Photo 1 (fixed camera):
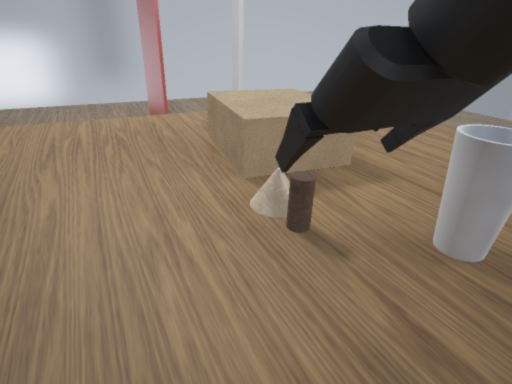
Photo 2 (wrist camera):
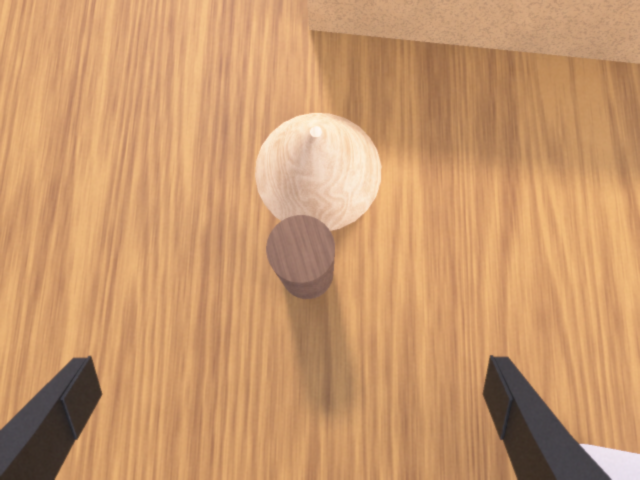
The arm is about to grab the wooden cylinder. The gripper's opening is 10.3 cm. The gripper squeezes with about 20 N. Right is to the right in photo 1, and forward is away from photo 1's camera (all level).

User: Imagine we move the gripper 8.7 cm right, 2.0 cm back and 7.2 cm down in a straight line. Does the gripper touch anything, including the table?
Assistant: Yes
